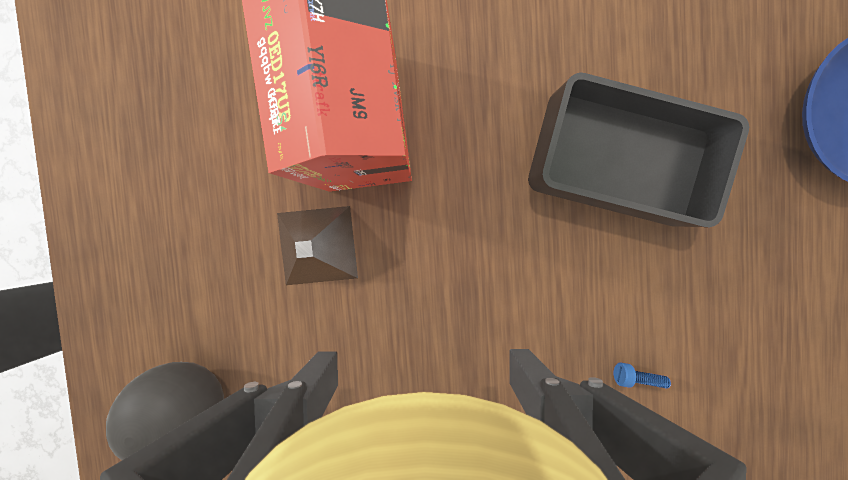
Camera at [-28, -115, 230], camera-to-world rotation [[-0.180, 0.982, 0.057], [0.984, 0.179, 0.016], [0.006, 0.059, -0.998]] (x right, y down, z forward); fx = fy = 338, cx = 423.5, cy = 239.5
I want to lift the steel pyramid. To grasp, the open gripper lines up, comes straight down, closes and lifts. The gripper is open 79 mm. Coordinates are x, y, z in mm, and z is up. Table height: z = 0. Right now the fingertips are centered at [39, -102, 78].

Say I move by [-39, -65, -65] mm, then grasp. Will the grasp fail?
Yes

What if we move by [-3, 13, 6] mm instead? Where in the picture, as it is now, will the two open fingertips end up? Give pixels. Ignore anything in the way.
[364, 373] and [542, 371]
